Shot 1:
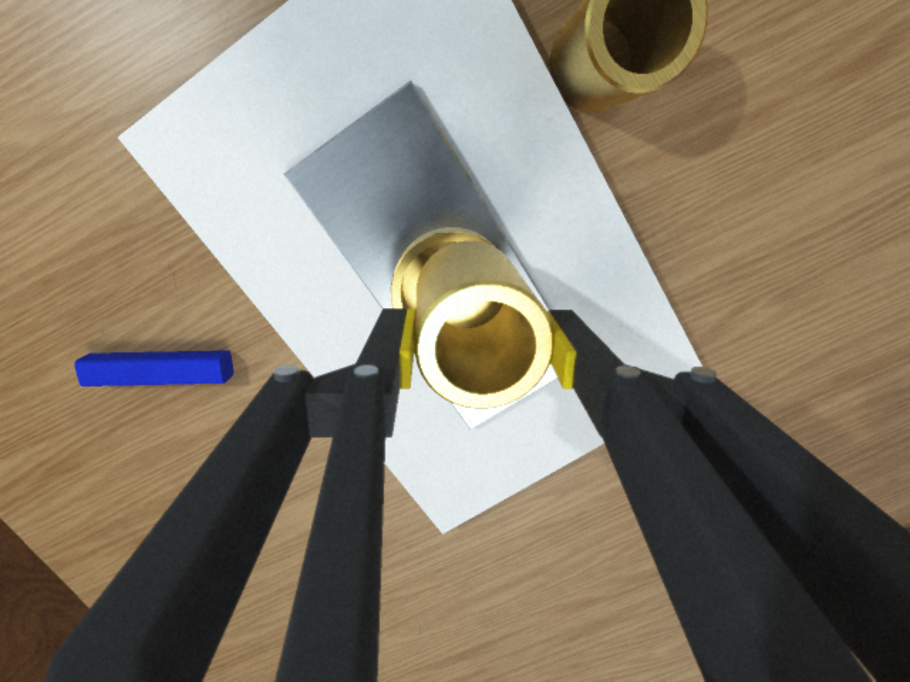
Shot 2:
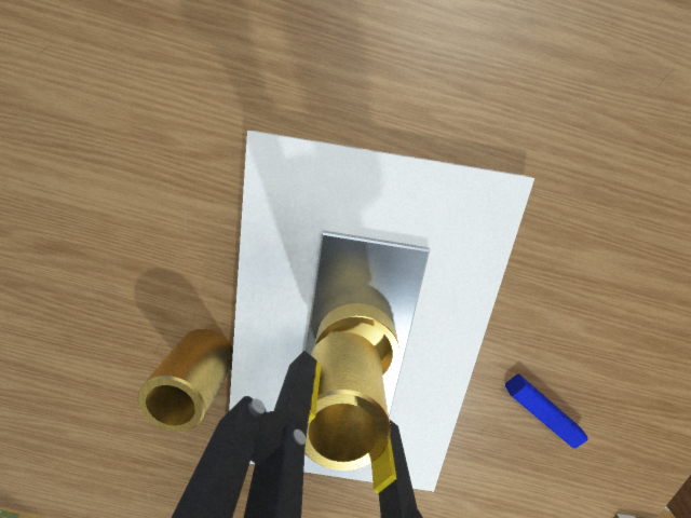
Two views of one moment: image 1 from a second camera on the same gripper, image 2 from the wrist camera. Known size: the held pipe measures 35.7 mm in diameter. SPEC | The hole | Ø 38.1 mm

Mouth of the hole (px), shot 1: (452, 294)
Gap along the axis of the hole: 11 mm
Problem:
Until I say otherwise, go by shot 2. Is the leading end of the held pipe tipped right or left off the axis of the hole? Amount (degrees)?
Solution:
1° left
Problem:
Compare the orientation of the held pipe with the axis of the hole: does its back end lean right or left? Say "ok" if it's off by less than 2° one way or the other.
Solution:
ok
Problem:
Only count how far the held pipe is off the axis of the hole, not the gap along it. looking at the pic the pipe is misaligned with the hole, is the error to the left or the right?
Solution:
to the left
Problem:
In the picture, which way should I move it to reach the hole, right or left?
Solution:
right
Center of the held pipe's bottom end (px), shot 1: (468, 293)
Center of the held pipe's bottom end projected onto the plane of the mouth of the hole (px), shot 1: (466, 286)
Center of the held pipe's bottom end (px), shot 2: (345, 365)
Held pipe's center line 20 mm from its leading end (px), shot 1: (474, 312)
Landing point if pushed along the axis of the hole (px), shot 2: (345, 352)
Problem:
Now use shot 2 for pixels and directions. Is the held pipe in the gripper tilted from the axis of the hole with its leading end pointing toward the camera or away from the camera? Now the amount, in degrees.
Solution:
5° away
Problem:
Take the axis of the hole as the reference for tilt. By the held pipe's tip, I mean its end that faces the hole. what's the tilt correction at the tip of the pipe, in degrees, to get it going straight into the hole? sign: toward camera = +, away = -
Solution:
+5°
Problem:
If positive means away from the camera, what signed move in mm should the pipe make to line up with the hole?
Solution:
+1 mm
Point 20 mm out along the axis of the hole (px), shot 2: (356, 378)
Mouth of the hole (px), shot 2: (356, 354)
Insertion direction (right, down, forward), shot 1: [-0.03, -0.32, 0.95]
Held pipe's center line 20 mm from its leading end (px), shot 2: (344, 388)
